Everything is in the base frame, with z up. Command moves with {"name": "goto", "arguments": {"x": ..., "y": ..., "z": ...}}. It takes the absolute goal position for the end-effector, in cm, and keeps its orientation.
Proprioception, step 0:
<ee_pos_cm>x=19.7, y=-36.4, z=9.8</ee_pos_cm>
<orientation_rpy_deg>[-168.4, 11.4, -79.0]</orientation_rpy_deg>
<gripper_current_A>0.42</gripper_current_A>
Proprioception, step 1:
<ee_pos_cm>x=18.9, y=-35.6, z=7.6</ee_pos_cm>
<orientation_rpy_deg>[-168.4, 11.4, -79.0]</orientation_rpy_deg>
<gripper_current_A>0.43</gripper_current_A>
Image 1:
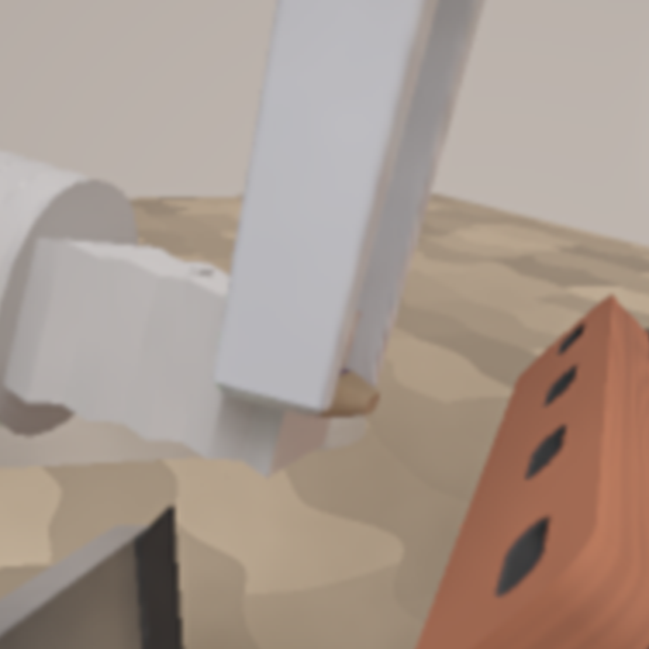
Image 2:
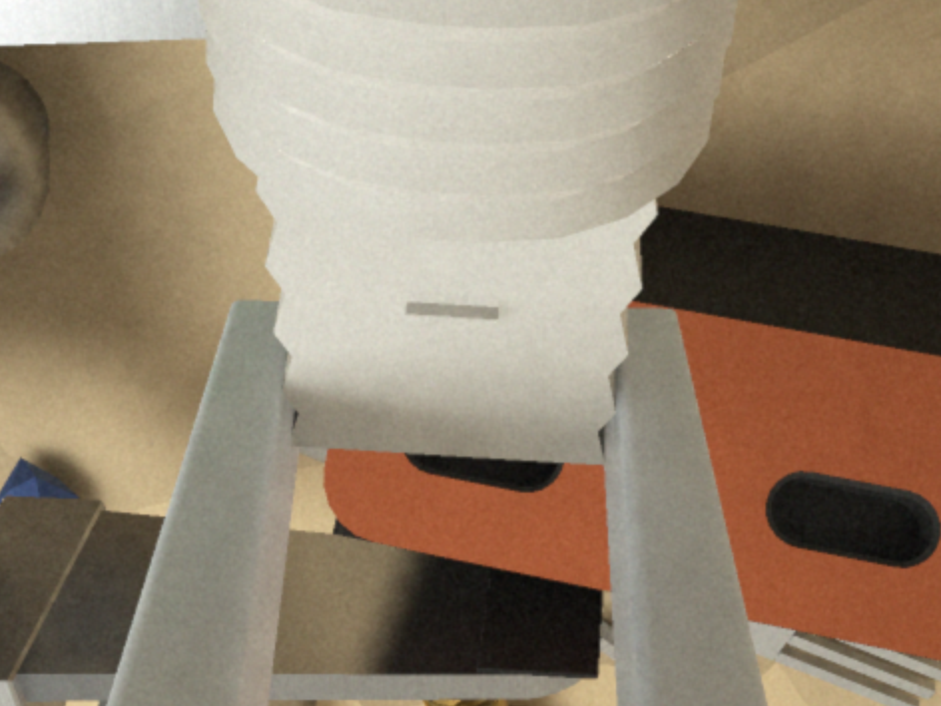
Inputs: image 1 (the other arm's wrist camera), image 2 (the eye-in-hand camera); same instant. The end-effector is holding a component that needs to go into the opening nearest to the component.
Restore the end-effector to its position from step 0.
{"name": "goto", "arguments": {"x": 19.7, "y": -36.4, "z": 9.8}}
